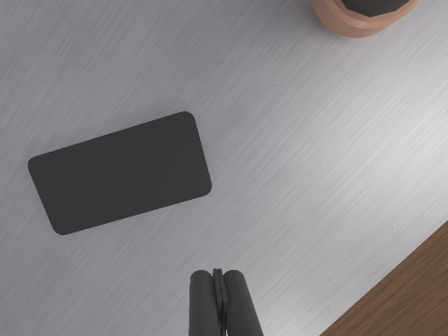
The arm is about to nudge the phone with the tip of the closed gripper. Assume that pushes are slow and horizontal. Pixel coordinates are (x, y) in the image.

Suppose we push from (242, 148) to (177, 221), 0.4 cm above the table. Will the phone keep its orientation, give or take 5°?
No.
